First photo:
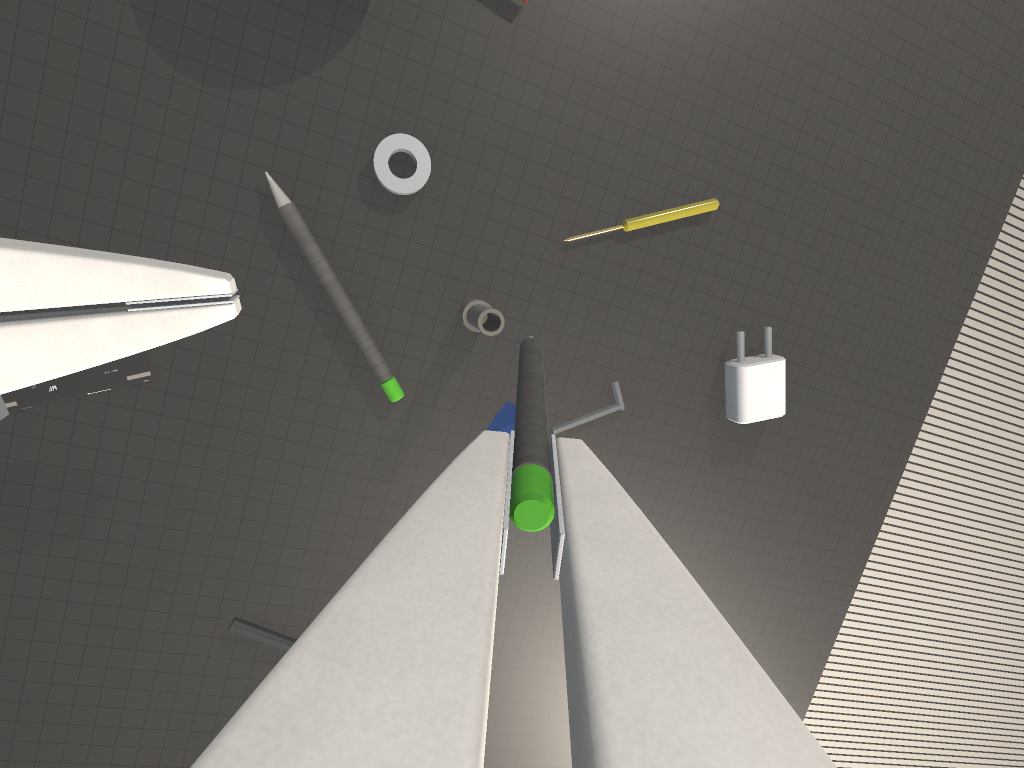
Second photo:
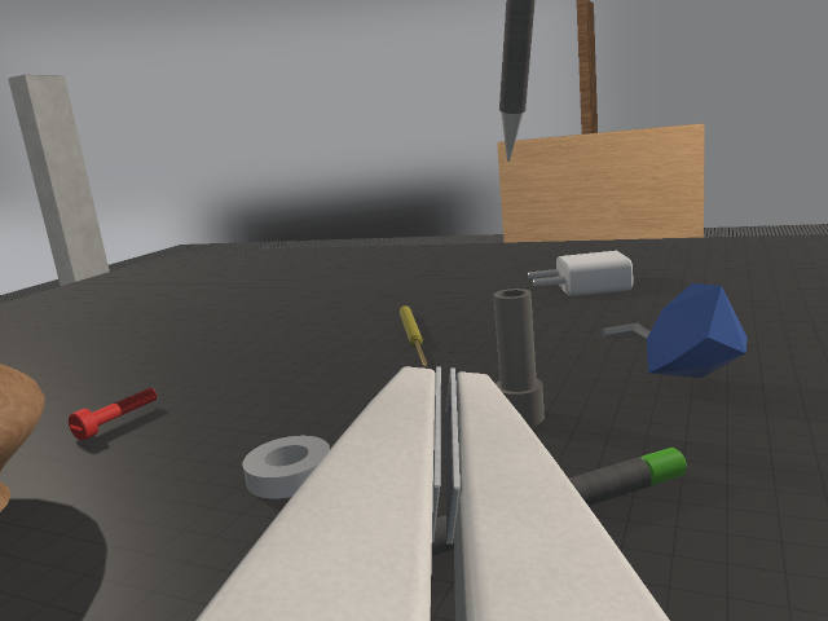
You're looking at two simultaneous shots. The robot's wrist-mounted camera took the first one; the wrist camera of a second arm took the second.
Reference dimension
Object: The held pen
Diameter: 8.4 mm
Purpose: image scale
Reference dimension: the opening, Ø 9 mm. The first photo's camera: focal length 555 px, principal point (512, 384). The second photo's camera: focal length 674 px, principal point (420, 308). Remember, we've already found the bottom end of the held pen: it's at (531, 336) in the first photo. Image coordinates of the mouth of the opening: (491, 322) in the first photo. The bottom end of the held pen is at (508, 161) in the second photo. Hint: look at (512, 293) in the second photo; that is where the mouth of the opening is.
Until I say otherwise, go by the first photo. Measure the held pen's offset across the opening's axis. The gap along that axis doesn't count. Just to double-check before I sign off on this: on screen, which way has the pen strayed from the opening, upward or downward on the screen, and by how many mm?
Downward, 1.8 mm
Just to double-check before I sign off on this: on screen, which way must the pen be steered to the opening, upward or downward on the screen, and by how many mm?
Upward, 1.8 mm
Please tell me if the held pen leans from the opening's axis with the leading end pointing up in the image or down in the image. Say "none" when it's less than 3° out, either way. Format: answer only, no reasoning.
up
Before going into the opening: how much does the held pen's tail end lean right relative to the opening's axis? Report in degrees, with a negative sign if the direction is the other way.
-15
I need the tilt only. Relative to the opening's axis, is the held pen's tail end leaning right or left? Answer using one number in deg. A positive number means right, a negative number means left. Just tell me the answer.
-15
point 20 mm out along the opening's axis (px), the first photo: (500, 326)
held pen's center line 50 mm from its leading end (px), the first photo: (531, 378)
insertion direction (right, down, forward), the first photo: [-0.24, -0.20, 0.95]
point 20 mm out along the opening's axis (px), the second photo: (508, 235)
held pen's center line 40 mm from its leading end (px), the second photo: (518, 32)
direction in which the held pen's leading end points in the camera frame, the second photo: [0.00, 0.85, 0.52]
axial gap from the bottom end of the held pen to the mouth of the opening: 43.4 mm
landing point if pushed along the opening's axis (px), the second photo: (517, 288)
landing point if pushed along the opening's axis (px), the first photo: (505, 325)
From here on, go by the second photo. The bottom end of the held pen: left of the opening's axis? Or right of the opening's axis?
right
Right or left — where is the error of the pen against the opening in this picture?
Right
